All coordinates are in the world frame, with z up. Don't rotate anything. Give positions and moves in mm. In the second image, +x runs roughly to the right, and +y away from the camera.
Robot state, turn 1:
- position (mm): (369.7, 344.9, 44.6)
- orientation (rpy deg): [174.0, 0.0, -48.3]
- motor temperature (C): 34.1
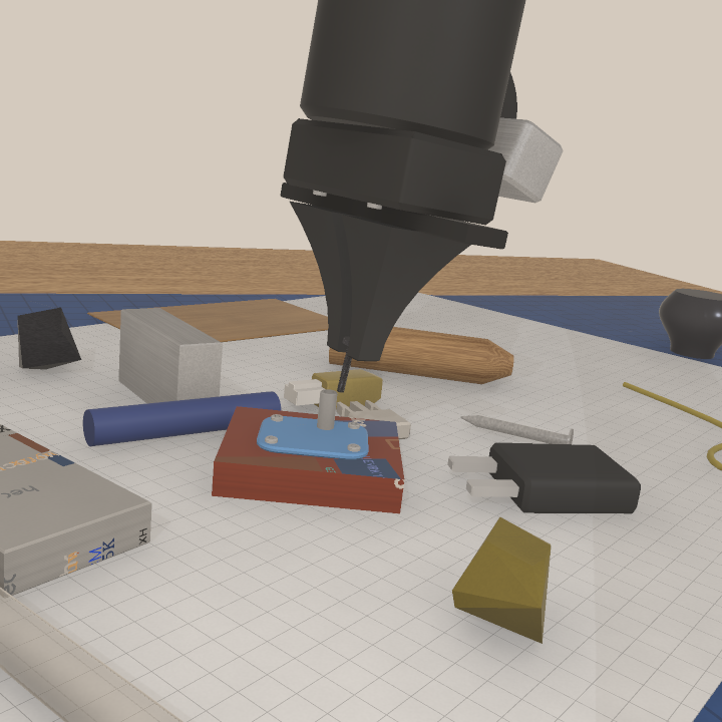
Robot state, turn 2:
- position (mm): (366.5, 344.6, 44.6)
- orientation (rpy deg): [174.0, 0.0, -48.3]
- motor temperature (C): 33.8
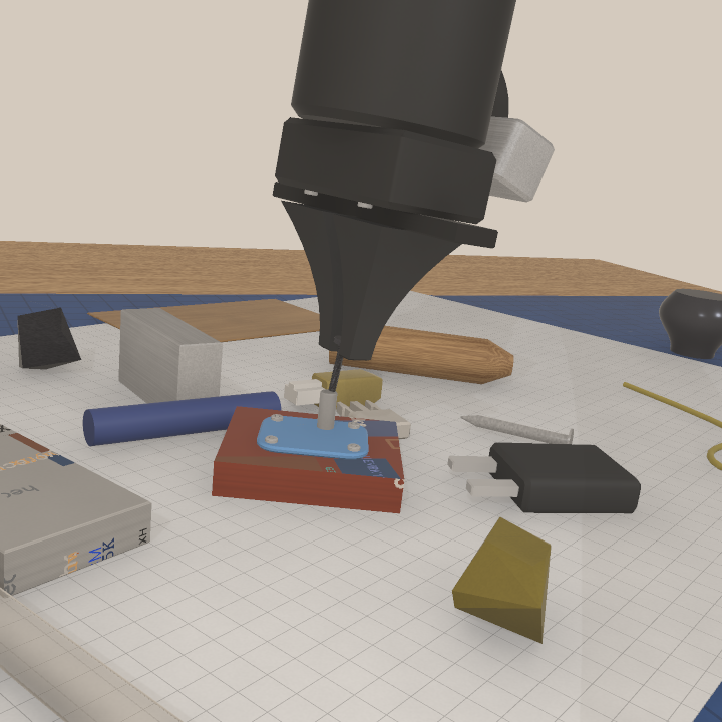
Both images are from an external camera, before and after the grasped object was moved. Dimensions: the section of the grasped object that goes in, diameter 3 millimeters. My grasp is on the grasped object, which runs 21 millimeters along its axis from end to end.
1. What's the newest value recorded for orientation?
[174.0, 0.0, -48.3]

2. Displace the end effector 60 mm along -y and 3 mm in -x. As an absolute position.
(363.5, 284.6, 44.6)

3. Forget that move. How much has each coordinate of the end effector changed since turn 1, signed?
(-3.2, -0.3, 0.0)
